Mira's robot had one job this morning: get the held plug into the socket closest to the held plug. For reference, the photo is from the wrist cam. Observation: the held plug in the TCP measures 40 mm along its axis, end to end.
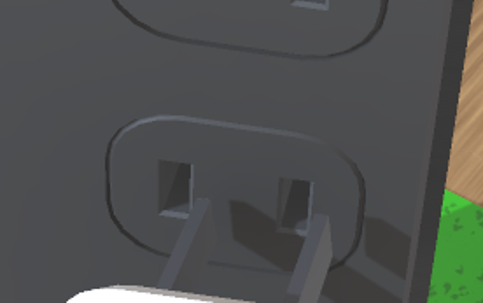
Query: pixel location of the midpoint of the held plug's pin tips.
(266, 224)

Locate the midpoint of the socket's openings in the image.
(235, 198)

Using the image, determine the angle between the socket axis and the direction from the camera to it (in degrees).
50°

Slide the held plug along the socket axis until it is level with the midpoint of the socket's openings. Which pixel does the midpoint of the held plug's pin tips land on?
(270, 208)

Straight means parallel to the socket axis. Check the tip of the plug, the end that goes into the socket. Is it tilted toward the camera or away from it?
Toward the camera

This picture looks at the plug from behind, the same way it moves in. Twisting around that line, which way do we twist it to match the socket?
Clockwise.

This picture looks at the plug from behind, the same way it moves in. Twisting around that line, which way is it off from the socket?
Counterclockwise.

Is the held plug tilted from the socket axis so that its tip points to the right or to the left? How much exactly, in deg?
Right, 5°
